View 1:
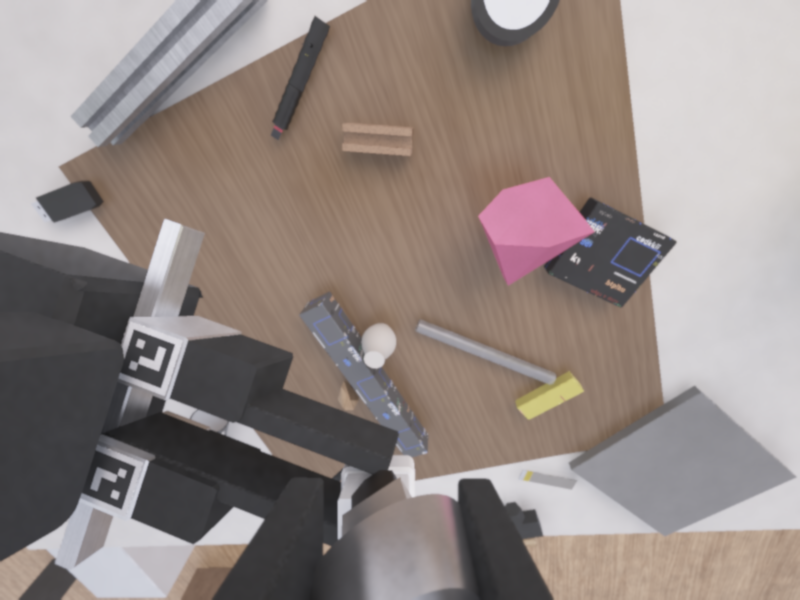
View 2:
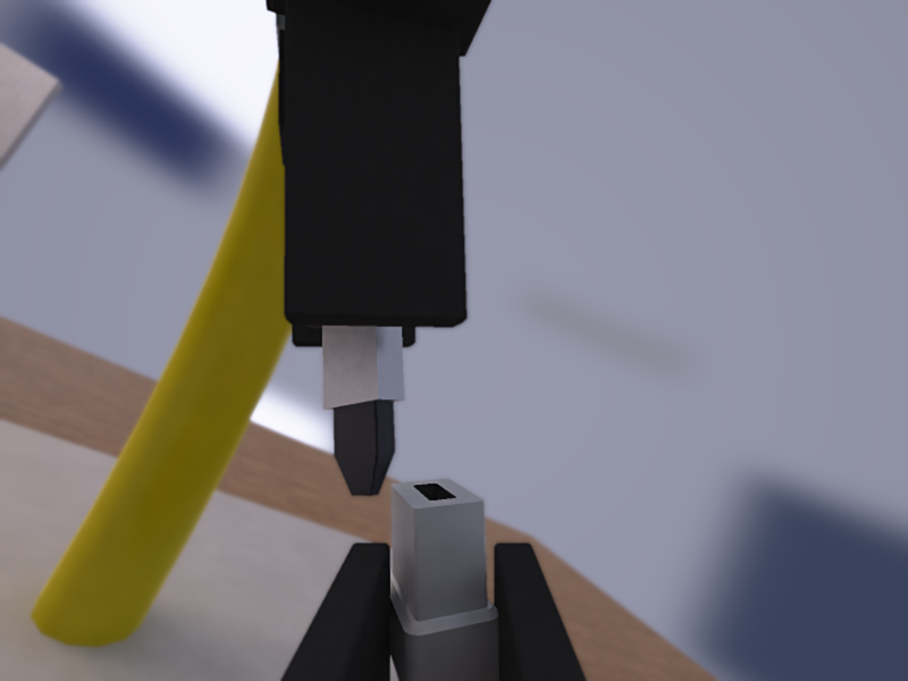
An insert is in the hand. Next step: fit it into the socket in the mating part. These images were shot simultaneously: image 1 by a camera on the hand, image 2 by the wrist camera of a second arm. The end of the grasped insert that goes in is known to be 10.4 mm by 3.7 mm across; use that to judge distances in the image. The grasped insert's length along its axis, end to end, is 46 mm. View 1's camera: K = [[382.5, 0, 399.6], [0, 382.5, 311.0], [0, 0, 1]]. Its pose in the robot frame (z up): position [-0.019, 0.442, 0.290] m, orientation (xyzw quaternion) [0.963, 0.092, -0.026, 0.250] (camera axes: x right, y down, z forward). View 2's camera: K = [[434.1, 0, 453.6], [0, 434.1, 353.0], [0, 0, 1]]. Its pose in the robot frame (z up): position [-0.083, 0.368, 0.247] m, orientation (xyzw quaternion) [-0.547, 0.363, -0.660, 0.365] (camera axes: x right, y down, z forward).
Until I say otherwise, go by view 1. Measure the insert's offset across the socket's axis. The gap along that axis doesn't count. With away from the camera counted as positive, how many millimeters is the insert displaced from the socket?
-10 mm
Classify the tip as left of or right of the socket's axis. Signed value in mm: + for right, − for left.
-2
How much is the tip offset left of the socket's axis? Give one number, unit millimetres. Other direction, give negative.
2
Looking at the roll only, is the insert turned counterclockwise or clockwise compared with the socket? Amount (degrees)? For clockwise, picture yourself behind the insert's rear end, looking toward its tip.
counterclockwise, 31°
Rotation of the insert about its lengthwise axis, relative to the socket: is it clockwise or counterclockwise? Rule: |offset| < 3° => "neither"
counterclockwise
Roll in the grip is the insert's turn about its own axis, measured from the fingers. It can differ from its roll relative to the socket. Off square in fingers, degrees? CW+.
-31°
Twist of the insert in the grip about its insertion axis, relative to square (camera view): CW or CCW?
CCW
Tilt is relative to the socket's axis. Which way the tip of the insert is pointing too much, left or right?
It points too much to the left.
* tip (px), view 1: [373, 477]
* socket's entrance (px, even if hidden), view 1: [374, 520]
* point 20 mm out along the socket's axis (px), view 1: [366, 581]
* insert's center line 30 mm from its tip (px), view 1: [385, 562]
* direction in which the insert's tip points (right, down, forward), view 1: [-0.13, 0.00, 0.99]
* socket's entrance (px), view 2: [433, 491]
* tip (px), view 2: [364, 495]
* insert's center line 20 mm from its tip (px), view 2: [361, 358]
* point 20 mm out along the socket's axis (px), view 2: [430, 359]
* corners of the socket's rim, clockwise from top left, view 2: [412, 485], [436, 482], [457, 497], [430, 501]
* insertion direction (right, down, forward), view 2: [0.03, 1.00, -0.08]
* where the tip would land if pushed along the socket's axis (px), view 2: [364, 498]
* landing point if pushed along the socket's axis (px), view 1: [373, 476]
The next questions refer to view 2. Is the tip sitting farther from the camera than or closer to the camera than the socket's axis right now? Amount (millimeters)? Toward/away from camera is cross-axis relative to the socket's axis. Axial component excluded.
closer, 2 mm
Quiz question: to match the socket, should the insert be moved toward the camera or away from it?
Away from it
